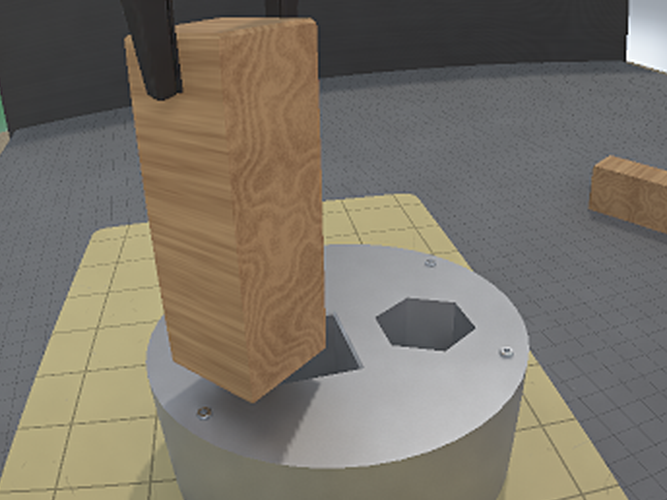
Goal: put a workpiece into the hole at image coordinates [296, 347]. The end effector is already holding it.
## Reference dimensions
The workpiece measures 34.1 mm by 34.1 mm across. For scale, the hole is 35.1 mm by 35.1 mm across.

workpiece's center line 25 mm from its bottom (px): x=242, y=287
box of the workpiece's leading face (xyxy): [178, 319, 321, 403]
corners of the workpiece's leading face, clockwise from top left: x=178, y=363, x=247, y=319, x=321, y=350, x=252, y=403
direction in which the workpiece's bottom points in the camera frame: [0.04, 0.86, 0.50]
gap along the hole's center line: 9.1 mm
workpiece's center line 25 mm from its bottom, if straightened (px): x=239, y=287
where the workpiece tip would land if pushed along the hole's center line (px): x=253, y=380
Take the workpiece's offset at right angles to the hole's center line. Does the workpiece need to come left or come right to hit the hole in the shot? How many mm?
Right, 15.6 mm
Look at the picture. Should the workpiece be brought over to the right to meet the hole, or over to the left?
right
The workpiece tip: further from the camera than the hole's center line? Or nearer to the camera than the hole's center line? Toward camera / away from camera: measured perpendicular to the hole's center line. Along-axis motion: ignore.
nearer
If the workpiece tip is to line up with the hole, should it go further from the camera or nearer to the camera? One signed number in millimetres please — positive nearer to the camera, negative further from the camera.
-15.6
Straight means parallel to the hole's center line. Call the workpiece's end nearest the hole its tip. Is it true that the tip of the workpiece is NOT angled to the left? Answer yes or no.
no
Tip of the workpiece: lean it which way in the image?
Right
